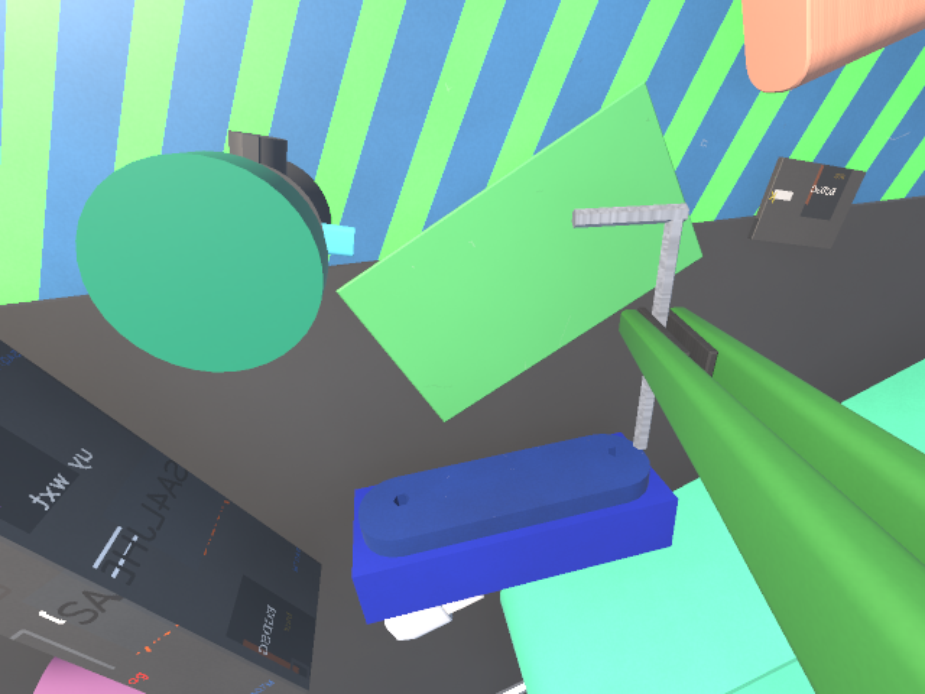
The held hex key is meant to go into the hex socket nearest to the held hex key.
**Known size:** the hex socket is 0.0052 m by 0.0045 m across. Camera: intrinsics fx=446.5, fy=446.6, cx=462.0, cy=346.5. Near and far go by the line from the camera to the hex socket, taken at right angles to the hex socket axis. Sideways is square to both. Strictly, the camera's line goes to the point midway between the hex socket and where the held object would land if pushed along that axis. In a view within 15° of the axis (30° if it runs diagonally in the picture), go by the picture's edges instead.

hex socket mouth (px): [615, 452]
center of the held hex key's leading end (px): [639, 445]
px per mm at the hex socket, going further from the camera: 2.0
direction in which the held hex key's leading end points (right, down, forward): [0.05, 0.90, 0.43]
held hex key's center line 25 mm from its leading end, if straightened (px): [646, 379]
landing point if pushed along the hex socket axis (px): [639, 452]
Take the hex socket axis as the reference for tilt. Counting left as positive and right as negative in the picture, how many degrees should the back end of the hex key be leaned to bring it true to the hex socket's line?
3°
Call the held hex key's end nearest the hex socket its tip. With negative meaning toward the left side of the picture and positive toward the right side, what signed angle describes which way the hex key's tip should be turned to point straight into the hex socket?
+3°
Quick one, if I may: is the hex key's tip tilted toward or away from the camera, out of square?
Toward
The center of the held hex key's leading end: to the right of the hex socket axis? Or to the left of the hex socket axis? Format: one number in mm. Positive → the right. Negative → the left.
7.3
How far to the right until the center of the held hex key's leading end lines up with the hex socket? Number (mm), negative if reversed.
-7.3
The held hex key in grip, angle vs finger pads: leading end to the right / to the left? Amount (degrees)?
0 degrees
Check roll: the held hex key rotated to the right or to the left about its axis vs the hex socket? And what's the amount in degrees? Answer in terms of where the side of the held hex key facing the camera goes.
Can't tell exactly from this view: probably between 18 degrees left and 19 degrees right. I'd look again from closer, or from another side.
